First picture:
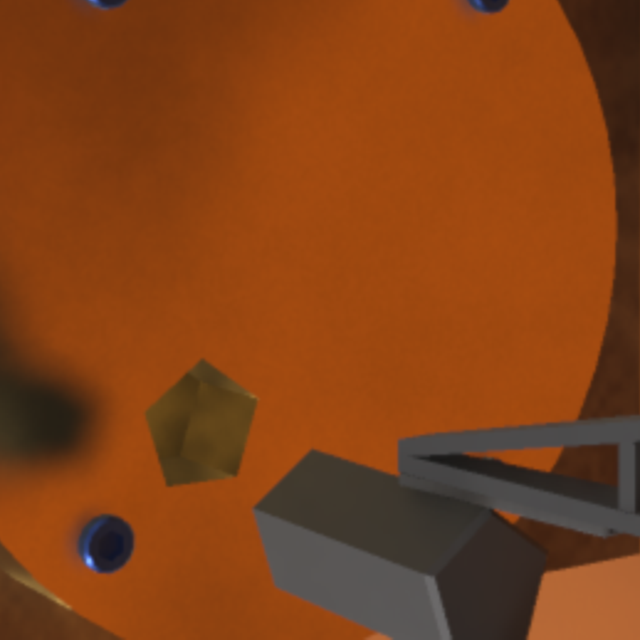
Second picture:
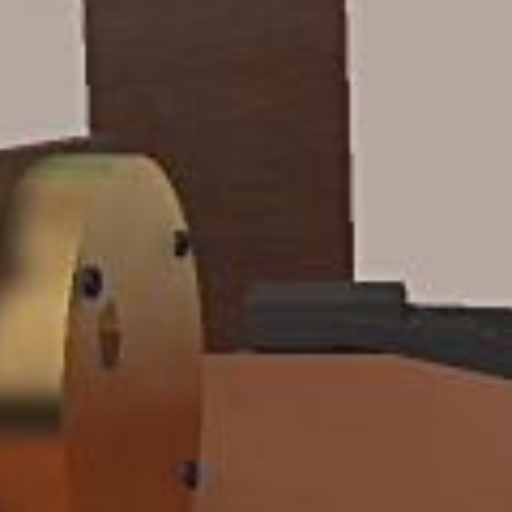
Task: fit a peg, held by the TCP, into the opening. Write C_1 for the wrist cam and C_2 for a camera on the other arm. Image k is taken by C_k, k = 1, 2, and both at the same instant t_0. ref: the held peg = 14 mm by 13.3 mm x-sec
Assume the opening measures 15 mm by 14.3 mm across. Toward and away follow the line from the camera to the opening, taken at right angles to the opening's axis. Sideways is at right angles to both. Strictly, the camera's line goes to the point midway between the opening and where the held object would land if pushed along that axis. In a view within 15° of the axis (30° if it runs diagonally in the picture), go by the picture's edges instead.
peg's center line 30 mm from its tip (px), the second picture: (403, 319)
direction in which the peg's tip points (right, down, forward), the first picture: [-0.56, 0.00, 0.83]
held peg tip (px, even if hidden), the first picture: (308, 520)
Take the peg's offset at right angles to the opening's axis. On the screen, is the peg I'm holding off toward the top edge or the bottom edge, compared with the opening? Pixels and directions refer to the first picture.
bottom
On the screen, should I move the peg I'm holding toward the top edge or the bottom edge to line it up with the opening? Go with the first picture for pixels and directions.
top
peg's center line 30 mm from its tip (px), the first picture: (490, 588)
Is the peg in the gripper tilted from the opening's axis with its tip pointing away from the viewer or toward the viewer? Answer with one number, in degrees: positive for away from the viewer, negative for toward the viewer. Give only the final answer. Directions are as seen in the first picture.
0
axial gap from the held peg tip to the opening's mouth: 29.4 mm
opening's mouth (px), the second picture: (109, 337)
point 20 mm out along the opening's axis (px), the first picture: (294, 457)
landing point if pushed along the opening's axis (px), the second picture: (101, 319)
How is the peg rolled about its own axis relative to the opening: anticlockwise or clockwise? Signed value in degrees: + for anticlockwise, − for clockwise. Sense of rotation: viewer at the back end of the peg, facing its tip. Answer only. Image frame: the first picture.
0
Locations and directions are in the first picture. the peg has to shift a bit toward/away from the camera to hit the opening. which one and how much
away, 2.2 mm
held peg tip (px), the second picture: (248, 319)
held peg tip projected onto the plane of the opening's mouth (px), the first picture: (170, 467)
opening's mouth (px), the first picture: (202, 426)
